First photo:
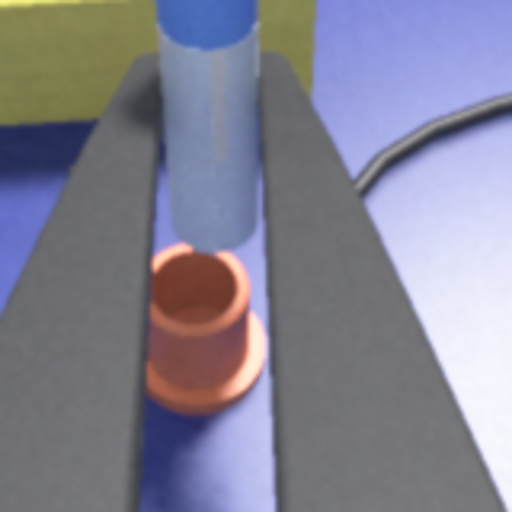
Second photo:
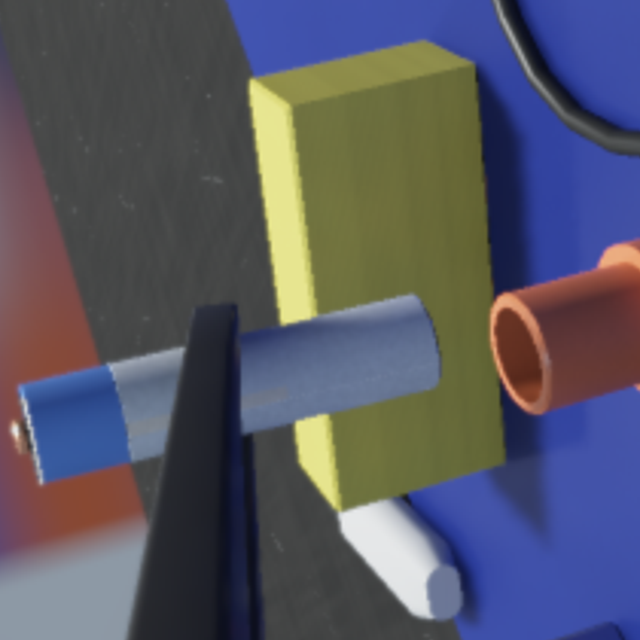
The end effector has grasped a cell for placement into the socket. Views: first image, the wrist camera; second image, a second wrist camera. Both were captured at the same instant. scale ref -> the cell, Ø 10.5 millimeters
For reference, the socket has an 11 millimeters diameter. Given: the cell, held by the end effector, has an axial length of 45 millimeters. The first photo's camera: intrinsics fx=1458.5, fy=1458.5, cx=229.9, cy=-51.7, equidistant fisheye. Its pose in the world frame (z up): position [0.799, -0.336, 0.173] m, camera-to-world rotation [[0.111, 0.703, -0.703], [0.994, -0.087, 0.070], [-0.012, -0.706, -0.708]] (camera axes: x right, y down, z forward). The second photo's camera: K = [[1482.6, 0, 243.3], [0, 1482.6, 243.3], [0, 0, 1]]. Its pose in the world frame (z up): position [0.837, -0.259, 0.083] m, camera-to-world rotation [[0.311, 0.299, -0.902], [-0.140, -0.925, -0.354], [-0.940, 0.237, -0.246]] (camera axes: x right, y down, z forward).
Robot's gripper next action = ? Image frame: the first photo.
Swing the cell's back end 4° closer to the camera, pivoting on its leading end. Move the cell 2.9 mm left and 3.4 mm closer to the camera. Then slide it straight in.
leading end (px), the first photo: (214, 221)
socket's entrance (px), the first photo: (194, 287)
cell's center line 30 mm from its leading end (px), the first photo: (208, 44)
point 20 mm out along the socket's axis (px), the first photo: (188, 194)
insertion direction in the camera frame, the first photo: [0.01, 0.71, 0.71]
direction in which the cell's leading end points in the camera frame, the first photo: [0.01, 0.75, 0.66]
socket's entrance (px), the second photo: (517, 355)
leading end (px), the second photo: (424, 340)
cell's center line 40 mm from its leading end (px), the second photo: (65, 426)
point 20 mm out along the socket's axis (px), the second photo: (349, 403)
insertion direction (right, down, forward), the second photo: [0.94, -0.24, 0.25]
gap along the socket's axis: 9.4 mm
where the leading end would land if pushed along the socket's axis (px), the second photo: (501, 319)
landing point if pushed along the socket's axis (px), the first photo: (216, 262)
